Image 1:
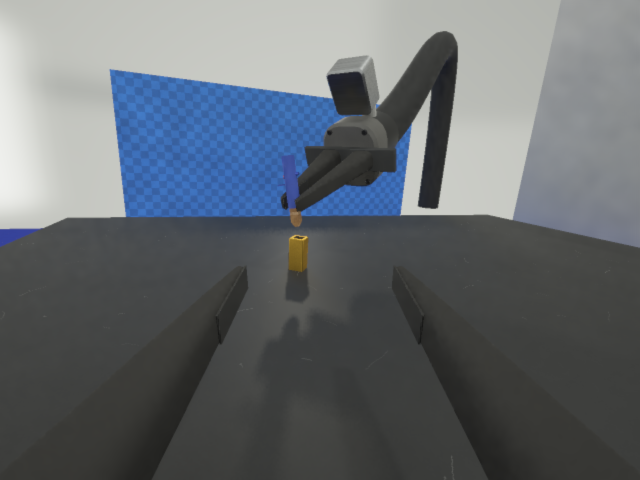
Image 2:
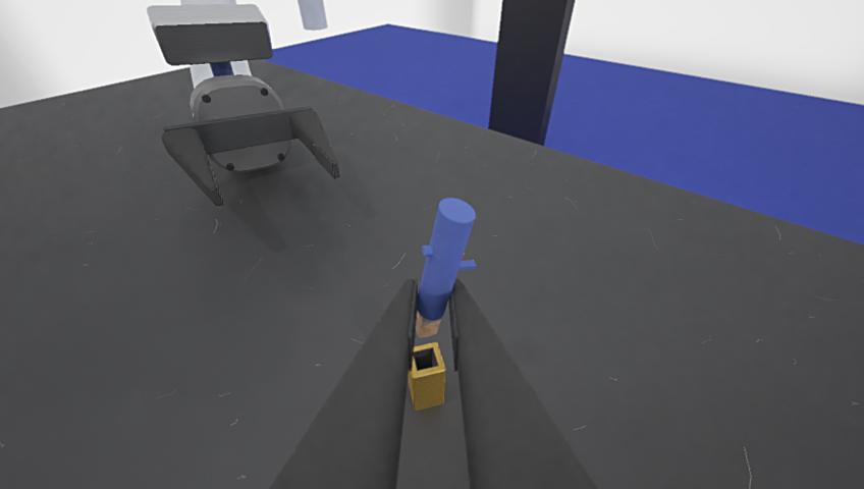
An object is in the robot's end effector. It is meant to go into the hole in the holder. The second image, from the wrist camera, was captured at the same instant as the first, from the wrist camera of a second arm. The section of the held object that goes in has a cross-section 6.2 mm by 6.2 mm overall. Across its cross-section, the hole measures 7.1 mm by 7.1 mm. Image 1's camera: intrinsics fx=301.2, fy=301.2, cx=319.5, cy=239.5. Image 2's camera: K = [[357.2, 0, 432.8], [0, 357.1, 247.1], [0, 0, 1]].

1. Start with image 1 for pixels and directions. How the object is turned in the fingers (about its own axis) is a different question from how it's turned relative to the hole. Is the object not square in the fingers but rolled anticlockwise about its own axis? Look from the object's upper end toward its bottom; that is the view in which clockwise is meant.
Yes
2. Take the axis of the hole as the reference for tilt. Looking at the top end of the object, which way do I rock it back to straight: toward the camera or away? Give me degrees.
Toward the camera, 5°
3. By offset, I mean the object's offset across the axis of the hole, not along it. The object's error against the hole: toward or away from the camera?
Toward
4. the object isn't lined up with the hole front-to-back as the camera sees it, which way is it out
forward, toward the camera
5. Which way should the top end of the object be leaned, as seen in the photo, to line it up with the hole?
Right
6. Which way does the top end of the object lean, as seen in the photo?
Left
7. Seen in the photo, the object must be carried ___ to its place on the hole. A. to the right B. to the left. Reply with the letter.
A
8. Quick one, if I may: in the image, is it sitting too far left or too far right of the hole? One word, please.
left
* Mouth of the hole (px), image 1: [298, 237]
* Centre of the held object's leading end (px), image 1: [297, 226]
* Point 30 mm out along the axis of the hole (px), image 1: [300, 197]
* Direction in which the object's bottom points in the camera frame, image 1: [0.12, 0.98, 0.19]
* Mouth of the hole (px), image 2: [425, 358]
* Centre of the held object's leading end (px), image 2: [422, 334]
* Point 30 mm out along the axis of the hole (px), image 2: [423, 301]
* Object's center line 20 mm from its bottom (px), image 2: [434, 293]
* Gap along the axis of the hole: 9.2 mm
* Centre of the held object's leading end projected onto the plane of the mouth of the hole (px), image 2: [423, 349]
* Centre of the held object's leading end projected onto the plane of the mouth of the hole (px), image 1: [296, 238]
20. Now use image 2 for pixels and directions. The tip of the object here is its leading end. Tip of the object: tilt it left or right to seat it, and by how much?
Right by 11°
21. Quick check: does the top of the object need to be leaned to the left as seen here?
Yes.
